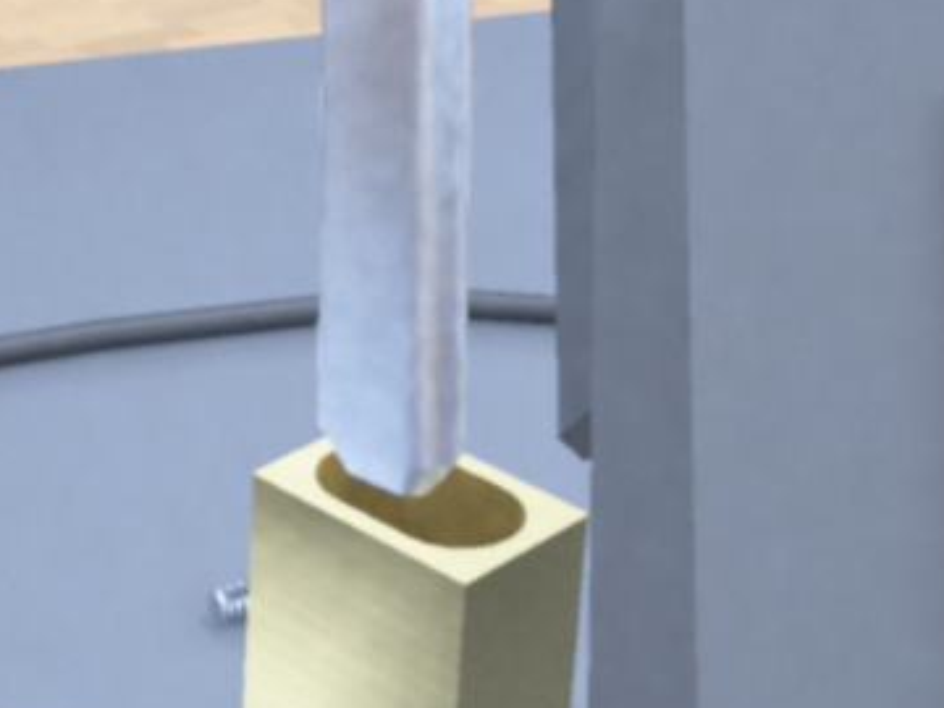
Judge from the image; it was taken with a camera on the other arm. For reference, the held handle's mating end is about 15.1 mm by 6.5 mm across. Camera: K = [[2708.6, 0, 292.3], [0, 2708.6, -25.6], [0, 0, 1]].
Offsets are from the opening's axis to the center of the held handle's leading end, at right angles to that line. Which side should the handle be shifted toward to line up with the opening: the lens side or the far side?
the far side

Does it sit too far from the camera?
No.

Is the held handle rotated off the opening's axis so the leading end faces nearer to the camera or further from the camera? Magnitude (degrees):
3° nearer

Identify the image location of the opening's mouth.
(419, 493)

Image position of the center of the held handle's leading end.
(389, 476)

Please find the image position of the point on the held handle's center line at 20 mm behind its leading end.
(392, 271)

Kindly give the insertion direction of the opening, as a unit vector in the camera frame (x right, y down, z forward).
[-0.04, 0.94, 0.33]

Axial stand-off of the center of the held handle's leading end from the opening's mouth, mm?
7.0 mm

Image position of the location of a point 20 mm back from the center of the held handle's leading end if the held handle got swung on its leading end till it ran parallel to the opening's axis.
(401, 276)

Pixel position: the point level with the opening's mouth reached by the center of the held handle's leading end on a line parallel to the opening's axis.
(385, 544)
